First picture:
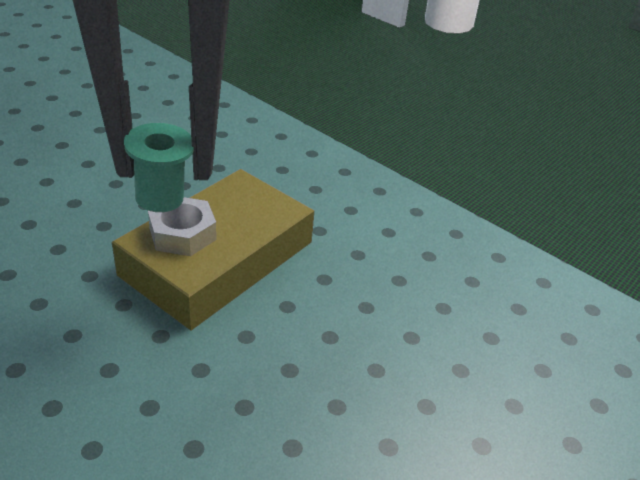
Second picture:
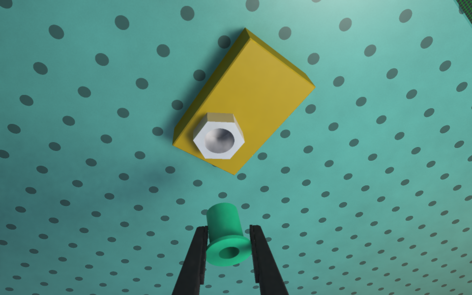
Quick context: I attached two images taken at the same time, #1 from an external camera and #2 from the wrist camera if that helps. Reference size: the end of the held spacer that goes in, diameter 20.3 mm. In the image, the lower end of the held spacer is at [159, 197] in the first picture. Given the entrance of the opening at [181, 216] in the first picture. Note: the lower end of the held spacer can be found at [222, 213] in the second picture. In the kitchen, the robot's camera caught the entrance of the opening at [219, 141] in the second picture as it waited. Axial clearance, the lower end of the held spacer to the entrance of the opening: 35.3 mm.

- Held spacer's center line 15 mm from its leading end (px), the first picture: [159, 169]
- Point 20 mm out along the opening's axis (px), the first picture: [179, 183]
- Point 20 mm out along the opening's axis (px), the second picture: [221, 159]
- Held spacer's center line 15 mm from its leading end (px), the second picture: [225, 232]
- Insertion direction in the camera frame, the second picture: [-0.10, -0.59, 0.80]
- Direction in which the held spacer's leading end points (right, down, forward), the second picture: [-0.17, -0.61, 0.78]
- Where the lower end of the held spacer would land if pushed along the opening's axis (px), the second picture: [219, 176]
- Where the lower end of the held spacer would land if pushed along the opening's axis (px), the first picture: [165, 258]
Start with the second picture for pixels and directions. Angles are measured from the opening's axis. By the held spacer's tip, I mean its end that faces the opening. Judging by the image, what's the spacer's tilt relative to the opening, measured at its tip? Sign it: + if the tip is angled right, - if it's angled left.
-4.5°
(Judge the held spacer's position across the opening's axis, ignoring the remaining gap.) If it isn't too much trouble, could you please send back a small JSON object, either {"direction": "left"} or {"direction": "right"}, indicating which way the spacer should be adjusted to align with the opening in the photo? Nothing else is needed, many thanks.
{"direction": "right"}
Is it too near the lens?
No
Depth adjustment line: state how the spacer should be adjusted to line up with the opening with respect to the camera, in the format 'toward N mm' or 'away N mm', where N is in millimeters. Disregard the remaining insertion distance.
toward 31.8 mm
